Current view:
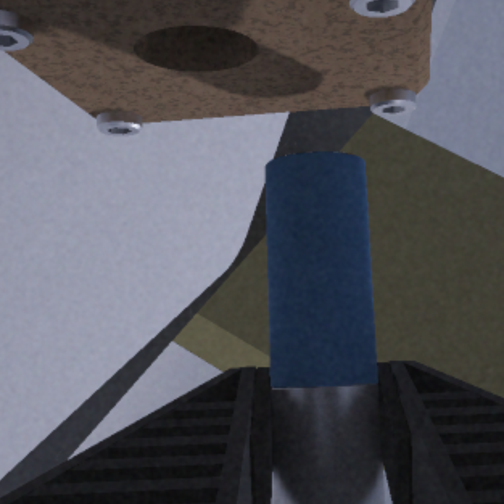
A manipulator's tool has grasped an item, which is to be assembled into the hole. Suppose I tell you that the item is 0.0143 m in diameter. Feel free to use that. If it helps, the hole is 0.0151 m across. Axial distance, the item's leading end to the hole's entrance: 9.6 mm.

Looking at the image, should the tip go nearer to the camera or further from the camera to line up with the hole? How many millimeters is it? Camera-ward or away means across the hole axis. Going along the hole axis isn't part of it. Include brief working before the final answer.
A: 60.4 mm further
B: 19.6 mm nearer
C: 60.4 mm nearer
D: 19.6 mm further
Tip at (314, 162), hole at (196, 50)
Gap along the axis ≈ 9.6 mm
Pushed straight in, it lands at (312, 98)
Its miss has a component of 50.1 px further from the camera
Scale that way ≈ 2.55 px/mm
Offset = 50.1 / 2.55 = 19.6 mm
=> B
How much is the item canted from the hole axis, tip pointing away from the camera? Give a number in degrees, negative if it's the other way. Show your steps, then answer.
If it were straight, the item would be seen about 76° from end-on
It's seen about 76° from end-on
Its back end leans 76 - 76 = 0°
=> 0
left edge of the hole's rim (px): (134, 51)
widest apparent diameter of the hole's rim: 125 px
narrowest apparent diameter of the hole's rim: 46 px
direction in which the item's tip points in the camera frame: [-0.04, -0.96, 0.27]
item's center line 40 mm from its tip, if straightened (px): (327, 462)
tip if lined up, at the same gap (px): (196, 126)
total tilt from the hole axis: 0°
